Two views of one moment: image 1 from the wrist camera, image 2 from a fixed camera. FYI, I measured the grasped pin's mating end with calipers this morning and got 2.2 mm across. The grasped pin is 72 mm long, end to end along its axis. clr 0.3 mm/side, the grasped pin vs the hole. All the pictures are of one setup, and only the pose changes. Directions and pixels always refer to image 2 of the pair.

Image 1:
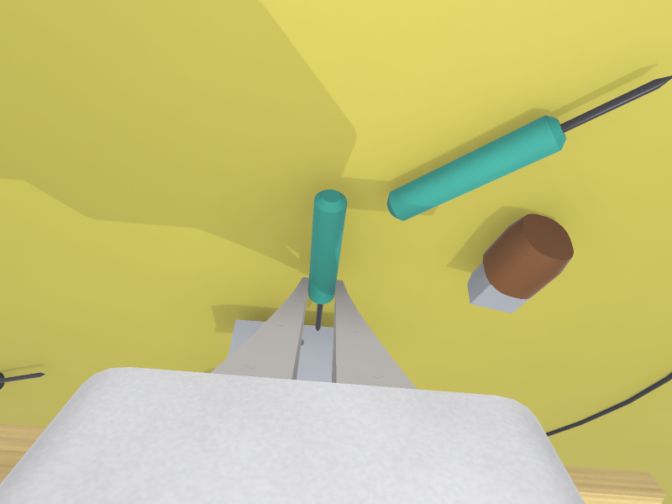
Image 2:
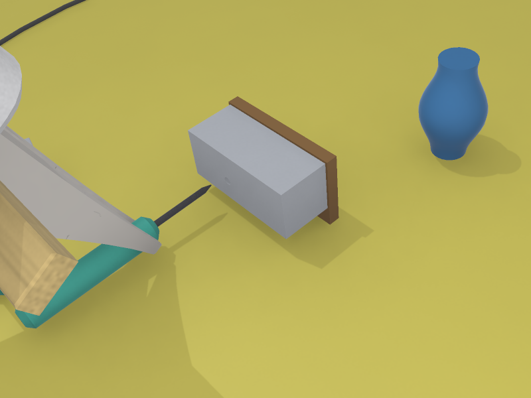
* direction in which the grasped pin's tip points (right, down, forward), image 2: [0.74, -0.55, 0.38]

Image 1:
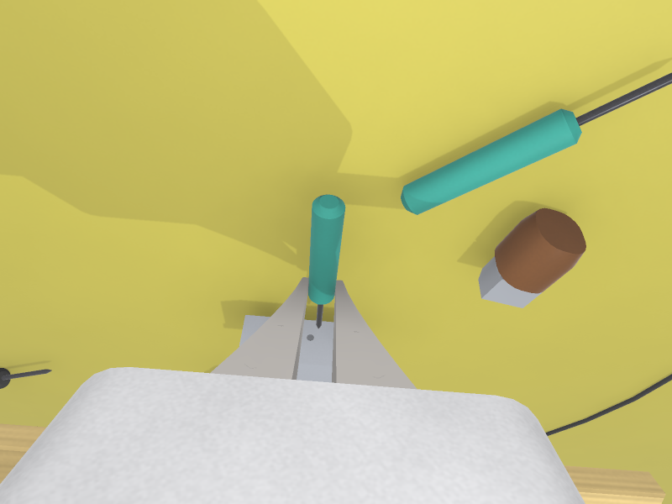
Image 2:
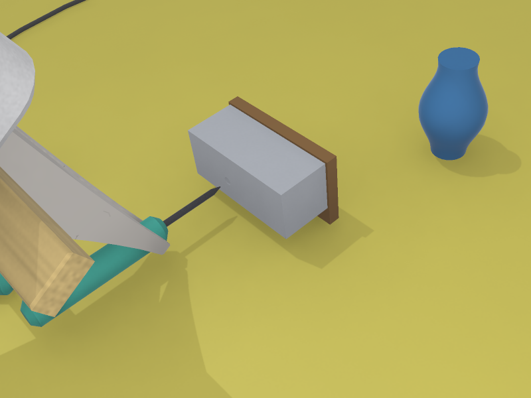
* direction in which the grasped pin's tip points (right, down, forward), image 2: [0.74, -0.52, 0.43]

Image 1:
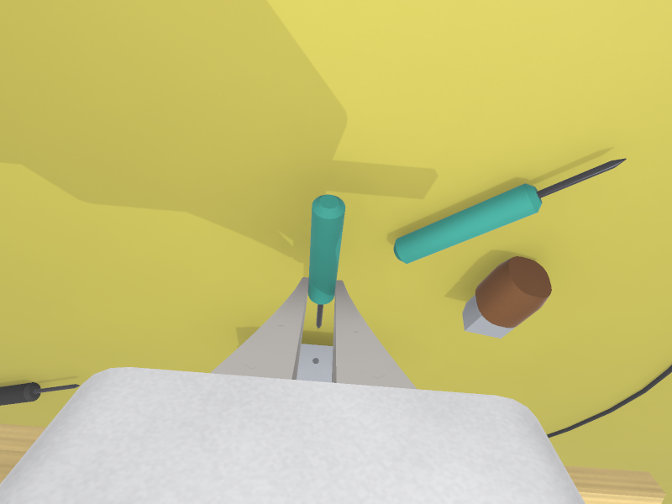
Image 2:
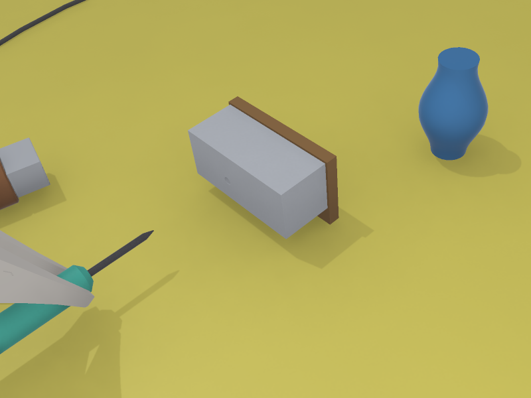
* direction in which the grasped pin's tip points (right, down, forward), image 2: [0.74, -0.52, 0.42]

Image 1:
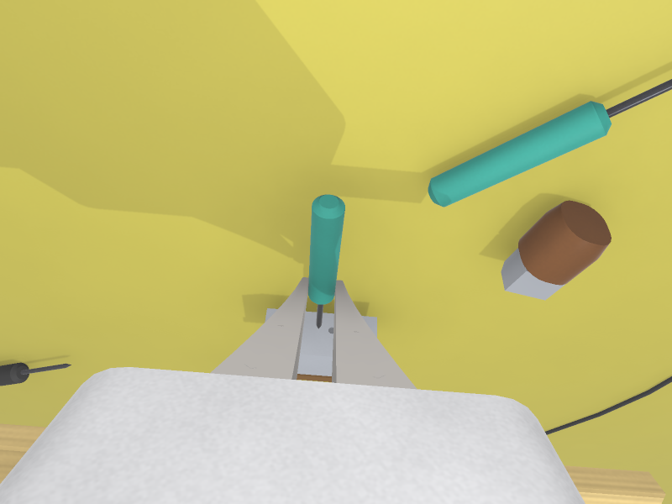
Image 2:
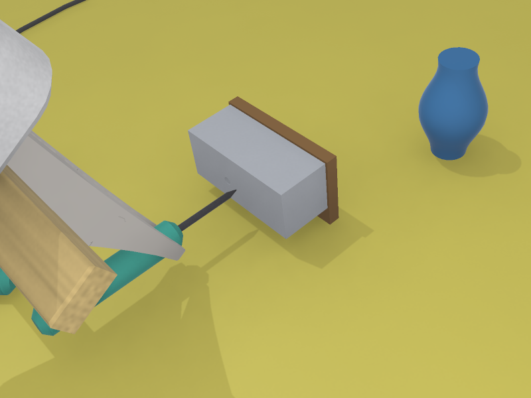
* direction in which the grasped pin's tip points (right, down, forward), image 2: [0.74, -0.52, 0.42]
